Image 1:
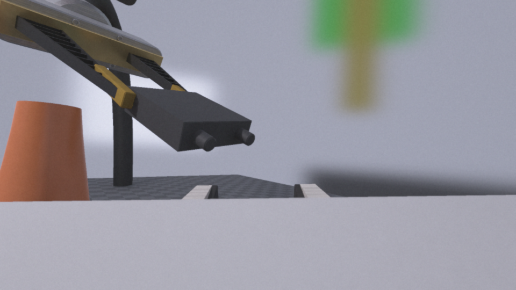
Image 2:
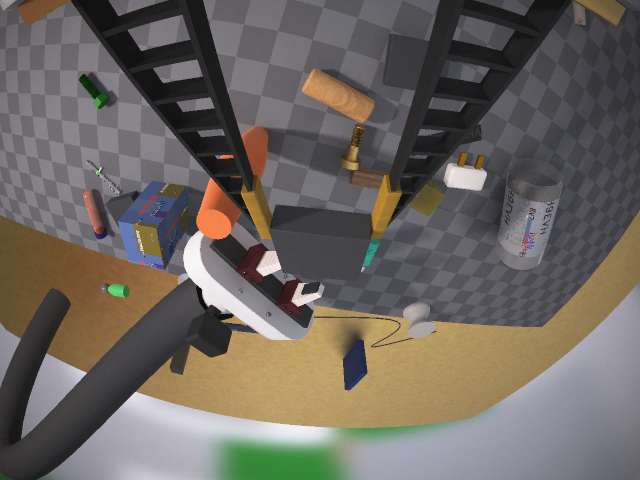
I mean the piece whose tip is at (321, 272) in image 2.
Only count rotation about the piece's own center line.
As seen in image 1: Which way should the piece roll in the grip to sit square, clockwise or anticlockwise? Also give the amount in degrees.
7 deg clockwise
